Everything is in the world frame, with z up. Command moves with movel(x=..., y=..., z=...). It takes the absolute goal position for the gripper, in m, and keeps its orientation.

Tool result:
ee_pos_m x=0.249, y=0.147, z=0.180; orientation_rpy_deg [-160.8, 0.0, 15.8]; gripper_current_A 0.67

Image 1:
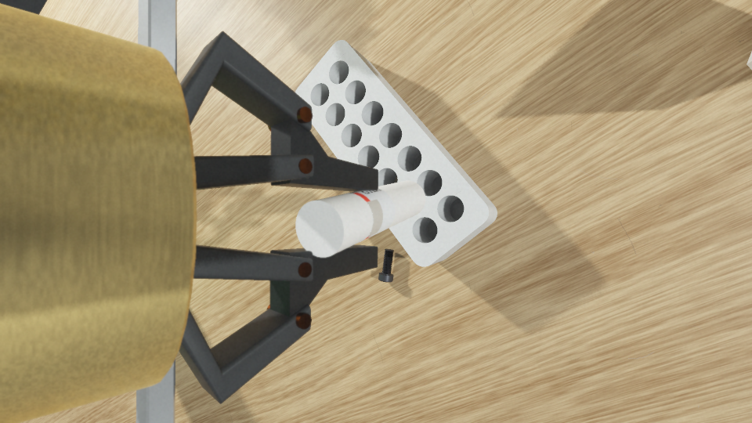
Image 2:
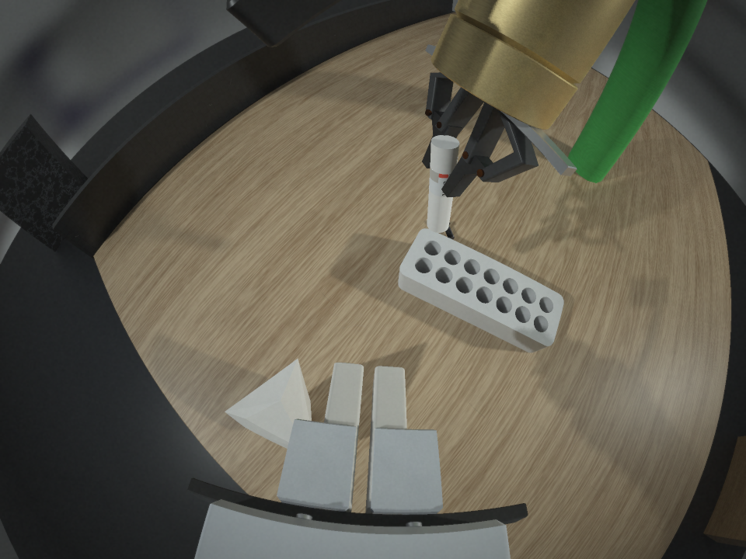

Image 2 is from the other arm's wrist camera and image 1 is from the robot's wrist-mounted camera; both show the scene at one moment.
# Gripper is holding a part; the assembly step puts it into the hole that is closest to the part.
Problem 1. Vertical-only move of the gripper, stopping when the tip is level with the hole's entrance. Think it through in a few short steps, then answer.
Now at x=0.249, y=0.147, z=0.180
Move by x=0.000, y=0.000, z=-0.077
x: 0.249 + 0.000 = 0.249
y: 0.147 + 0.000 = 0.147
z: 0.180 - 0.077 = 0.103
Answer: movel(x=0.249, y=0.147, z=0.103)
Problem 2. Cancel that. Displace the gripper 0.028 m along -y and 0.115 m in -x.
movel(x=0.134, y=0.119, z=0.180)
